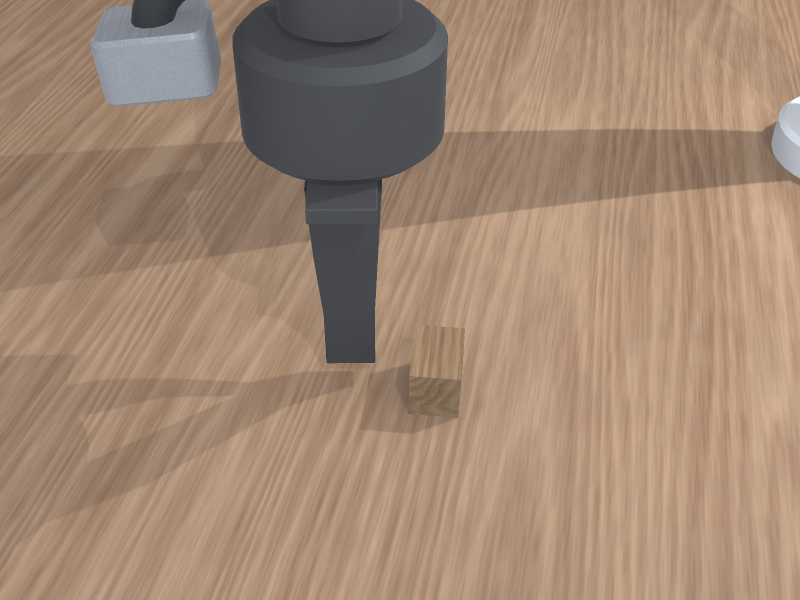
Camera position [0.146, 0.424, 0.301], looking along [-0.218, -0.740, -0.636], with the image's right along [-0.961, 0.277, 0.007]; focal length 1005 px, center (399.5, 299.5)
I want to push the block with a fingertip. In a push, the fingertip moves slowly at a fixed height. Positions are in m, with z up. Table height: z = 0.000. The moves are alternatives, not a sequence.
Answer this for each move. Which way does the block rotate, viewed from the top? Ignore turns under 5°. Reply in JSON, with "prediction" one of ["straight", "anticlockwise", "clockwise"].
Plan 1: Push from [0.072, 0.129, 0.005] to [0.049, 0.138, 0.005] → {"prediction": "anticlockwise"}
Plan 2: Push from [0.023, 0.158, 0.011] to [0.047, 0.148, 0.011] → {"prediction": "clockwise"}
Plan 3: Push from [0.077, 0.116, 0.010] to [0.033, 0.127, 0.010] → {"prediction": "clockwise"}
